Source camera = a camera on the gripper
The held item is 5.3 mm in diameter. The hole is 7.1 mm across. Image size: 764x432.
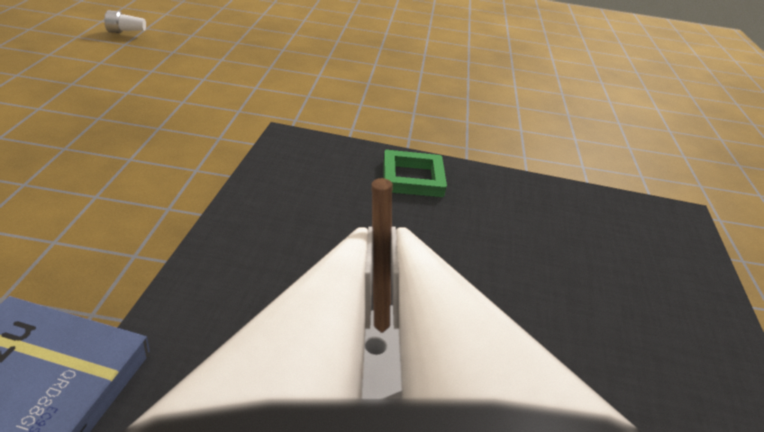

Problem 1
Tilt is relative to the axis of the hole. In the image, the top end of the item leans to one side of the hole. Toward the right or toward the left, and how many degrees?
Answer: Toward the left, 6°
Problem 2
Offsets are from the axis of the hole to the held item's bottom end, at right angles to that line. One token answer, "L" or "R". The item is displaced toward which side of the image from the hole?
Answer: R
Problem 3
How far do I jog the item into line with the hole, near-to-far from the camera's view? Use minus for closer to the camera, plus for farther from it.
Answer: +4 mm
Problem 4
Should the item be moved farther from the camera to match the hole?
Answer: Yes
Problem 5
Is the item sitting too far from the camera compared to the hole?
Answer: No
